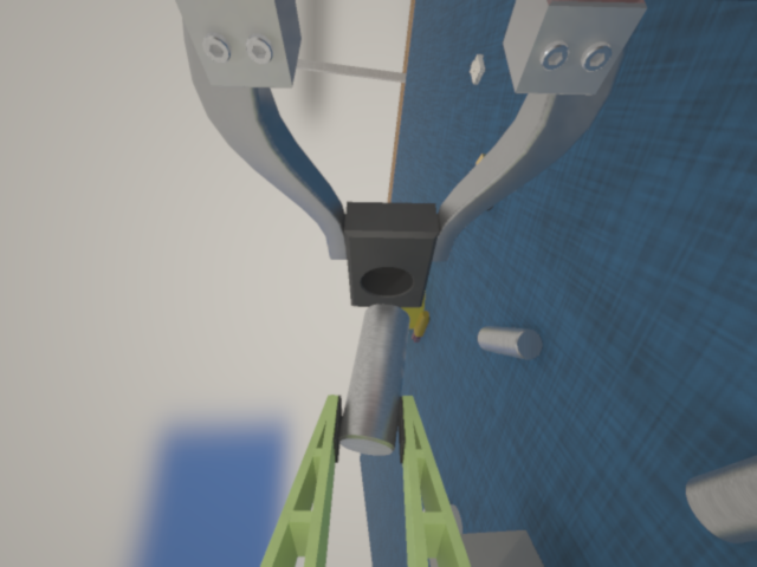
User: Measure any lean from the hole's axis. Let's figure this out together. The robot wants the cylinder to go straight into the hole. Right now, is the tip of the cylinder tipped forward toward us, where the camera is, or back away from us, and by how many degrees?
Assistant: Back away from us, 4.8 degrees.
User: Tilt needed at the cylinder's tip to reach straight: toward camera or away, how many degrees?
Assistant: Toward, 4.8°
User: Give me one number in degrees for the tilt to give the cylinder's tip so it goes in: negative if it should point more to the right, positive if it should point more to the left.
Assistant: +7.9°
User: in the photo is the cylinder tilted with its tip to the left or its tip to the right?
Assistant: right
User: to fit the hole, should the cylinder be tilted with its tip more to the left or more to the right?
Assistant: left
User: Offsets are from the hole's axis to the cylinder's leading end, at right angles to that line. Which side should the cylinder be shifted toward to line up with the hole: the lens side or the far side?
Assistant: the lens side
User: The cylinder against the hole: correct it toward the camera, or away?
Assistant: toward the camera
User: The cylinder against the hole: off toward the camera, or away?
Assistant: away
